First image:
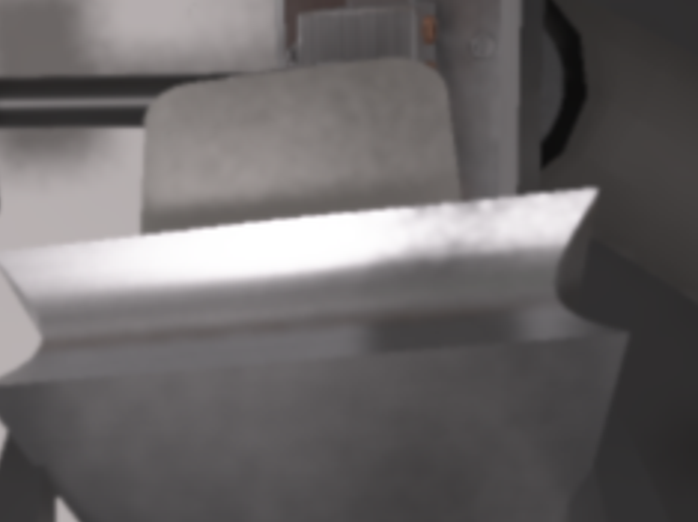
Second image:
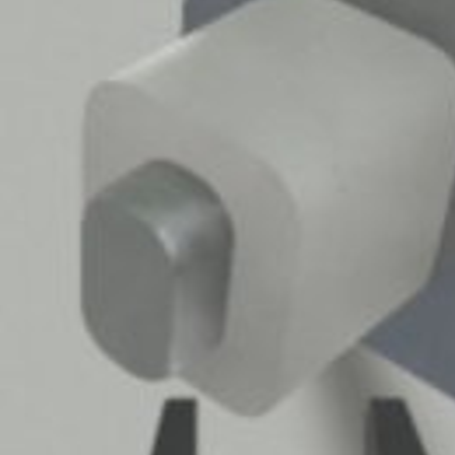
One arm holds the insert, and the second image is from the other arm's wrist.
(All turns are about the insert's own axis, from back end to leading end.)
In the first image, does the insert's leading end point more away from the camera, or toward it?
Away
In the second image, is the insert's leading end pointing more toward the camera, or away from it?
Toward
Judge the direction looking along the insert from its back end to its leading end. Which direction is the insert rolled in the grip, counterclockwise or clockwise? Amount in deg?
Counterclockwise, 9.4°
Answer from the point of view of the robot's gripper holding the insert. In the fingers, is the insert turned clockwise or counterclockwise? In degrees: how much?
Counterclockwise, 9.4°
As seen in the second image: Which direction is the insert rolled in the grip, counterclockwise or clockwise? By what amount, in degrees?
Clockwise, 9.4°
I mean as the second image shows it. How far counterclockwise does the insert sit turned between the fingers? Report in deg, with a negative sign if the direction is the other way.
-9.4
